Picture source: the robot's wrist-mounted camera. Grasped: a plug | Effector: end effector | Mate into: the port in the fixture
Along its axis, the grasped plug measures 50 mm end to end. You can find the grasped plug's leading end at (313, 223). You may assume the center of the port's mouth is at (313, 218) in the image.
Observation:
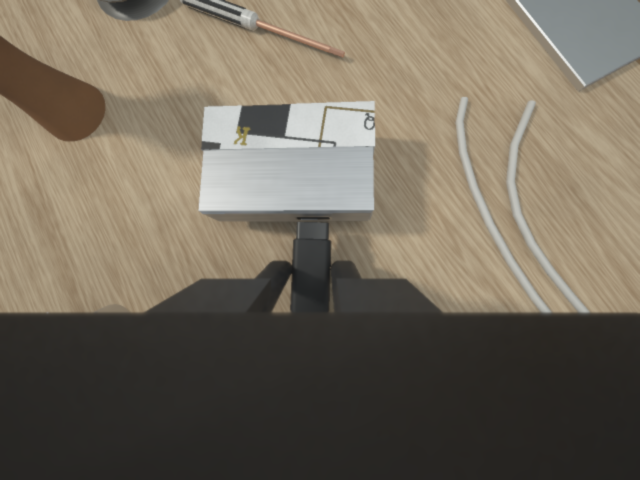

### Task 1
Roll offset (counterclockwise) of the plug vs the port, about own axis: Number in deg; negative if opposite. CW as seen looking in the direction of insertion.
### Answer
-4
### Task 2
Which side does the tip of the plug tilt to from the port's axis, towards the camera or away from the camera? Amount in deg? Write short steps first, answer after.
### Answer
If it were straight, the plug would be seen about 79° from end-on
It's seen about 81° from end-on
Its back end leans 81 - 79 = 2° away from the camera, so its tip points towards the camera
Answer: 2 degrees towards
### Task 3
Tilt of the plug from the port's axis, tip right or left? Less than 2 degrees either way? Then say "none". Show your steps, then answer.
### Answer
Tip at (313, 223)
30 mm back along its center line: (311, 280)
If it were straight, that would be at (312, 280)
The difference has a component of 1.0 px left
At about 1.94 px/mm, that's 1.0 / 1.94 = 0.5 mm
Its back end leans asin(0.5 / 30) = 1° that way, so its tip points right
Answer: none
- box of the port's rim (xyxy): [296, 216, 330, 219]
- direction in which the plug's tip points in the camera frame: [0.03, -0.99, 0.12]
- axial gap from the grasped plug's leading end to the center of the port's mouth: 2.6 mm
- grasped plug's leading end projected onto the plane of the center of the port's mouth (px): (313, 218)
